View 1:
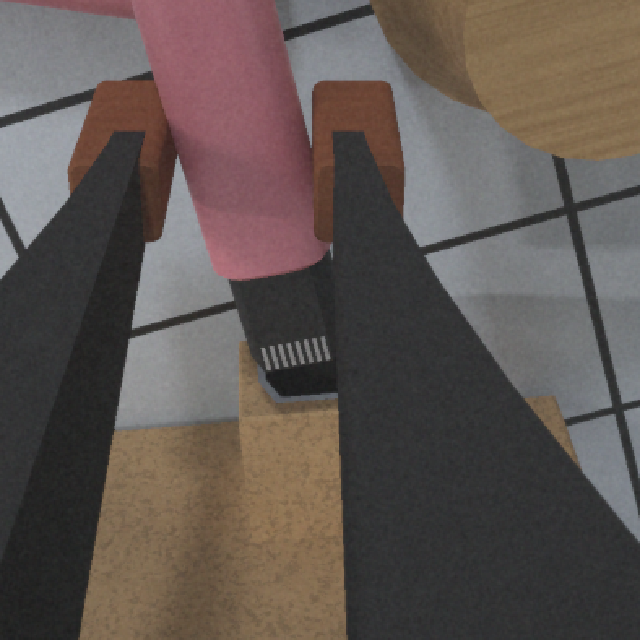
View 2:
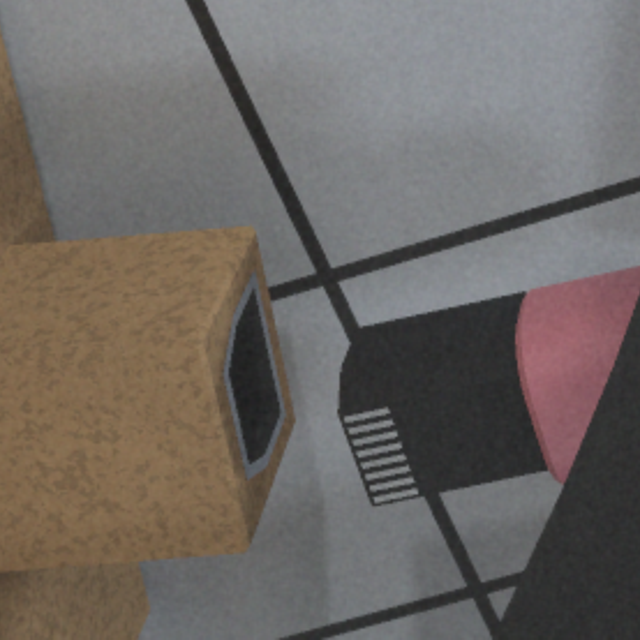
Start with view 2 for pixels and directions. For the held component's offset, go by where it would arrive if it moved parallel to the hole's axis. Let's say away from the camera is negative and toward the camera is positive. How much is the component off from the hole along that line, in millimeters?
+8 mm
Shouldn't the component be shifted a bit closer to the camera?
No
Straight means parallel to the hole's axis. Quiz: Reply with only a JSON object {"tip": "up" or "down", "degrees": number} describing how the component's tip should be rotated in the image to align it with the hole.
{"tip": "up", "degrees": 7}
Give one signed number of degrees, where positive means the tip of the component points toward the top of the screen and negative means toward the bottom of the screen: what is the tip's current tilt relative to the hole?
-7
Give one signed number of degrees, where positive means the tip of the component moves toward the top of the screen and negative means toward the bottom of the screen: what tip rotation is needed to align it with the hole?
7
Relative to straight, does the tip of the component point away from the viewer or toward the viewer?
away
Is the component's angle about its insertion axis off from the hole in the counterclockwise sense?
No.
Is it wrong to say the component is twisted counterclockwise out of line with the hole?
Yes
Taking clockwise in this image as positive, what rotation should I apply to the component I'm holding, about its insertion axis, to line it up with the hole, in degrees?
-2°
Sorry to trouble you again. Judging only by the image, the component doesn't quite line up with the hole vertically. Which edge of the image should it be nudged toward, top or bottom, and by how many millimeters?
Top, 4 mm
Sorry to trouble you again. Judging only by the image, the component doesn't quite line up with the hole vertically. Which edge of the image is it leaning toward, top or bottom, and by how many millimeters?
Bottom, 4 mm
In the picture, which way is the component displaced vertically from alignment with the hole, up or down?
Down
